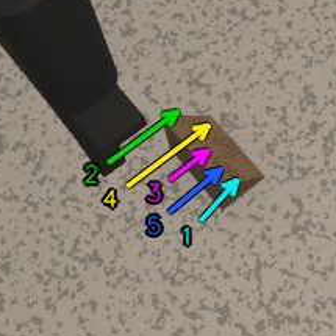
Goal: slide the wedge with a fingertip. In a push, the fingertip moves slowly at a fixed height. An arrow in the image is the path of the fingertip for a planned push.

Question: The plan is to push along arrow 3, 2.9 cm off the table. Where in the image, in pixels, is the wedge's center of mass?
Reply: (209, 158)

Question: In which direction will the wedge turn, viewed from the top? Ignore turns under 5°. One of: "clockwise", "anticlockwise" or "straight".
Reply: straight
